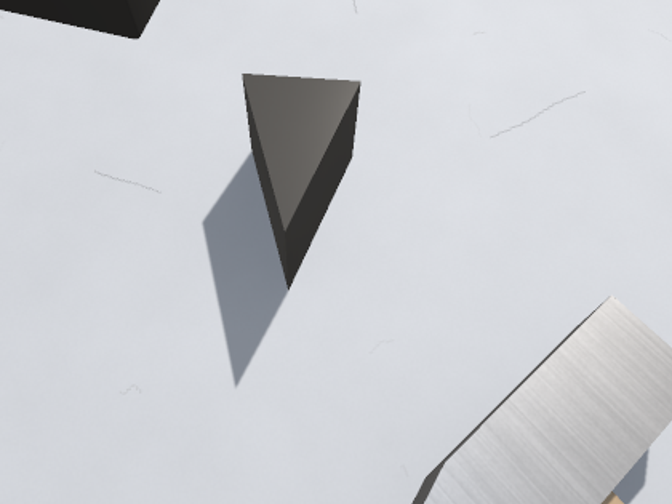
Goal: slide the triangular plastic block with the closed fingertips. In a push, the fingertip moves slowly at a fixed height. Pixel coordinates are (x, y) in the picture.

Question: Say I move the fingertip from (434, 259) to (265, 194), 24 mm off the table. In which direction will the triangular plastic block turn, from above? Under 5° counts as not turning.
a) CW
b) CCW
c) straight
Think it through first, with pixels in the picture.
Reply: In the picture, it goes mostly left.
The center of mass is at (297, 163). Projected to the push's height, it's at (296, 153).
The push's line passes below the center of mass.
Pushing left, below the center of mass, turns it clockwise.
Answer: a
